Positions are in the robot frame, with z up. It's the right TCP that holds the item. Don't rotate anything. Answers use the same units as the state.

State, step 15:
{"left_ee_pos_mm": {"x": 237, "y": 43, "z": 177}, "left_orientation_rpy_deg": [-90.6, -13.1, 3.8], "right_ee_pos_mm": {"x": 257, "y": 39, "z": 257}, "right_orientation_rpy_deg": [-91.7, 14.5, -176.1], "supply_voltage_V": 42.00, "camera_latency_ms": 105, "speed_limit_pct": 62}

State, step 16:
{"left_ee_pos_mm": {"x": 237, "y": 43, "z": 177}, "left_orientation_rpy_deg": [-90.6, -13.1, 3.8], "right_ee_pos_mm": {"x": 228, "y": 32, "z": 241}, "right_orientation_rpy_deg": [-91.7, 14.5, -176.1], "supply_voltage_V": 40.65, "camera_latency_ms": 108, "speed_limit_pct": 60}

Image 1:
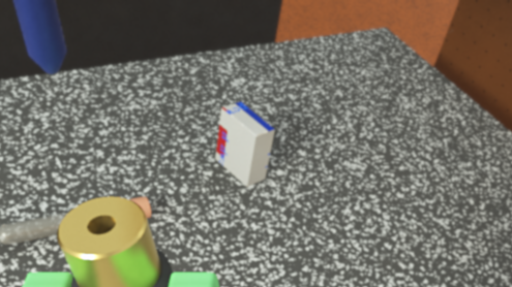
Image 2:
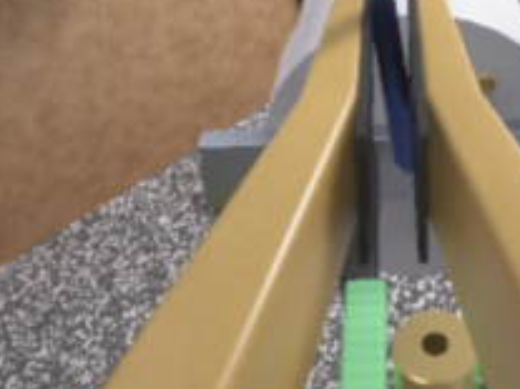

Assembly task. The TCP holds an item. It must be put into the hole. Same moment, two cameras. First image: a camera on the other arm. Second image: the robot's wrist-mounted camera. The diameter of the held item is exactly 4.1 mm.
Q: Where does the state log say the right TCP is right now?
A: {"x": 228, "y": 32, "z": 241}
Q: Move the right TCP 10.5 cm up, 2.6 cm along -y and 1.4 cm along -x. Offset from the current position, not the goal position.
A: {"x": -14, "y": -26, "z": 105}
